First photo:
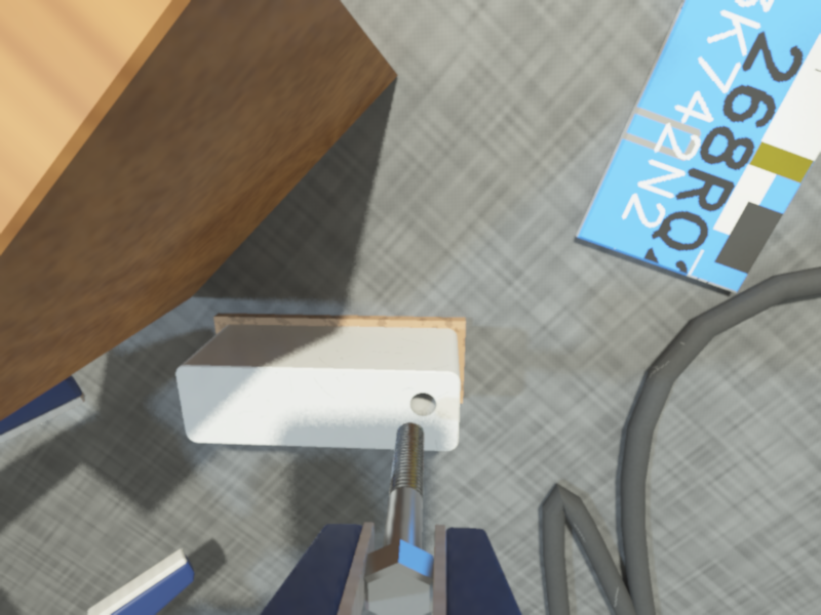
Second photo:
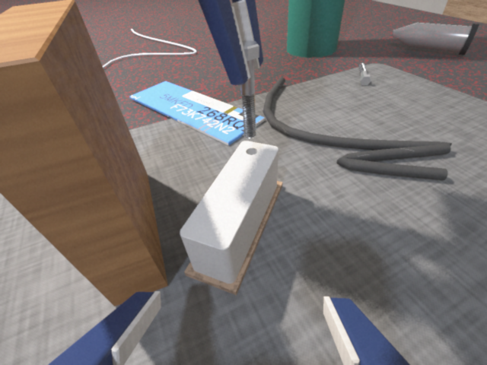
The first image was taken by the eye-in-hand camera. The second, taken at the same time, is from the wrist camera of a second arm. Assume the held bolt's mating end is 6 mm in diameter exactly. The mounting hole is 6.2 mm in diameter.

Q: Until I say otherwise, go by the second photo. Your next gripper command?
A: Move the held bolt 2.3 mm to the far side. Then push it straight in.
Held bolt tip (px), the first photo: (410, 433)
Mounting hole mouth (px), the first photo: (423, 404)
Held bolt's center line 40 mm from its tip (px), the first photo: (398, 597)
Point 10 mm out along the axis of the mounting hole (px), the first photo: (421, 428)
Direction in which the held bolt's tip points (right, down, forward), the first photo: [0.04, -0.31, 0.95]
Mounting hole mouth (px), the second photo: (251, 151)
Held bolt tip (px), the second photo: (250, 135)
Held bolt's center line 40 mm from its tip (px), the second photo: (245, 43)
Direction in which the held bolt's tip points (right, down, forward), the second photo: [0.06, 0.74, 0.66]
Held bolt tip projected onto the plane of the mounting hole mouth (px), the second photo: (251, 154)
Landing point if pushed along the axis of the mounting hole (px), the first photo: (413, 406)
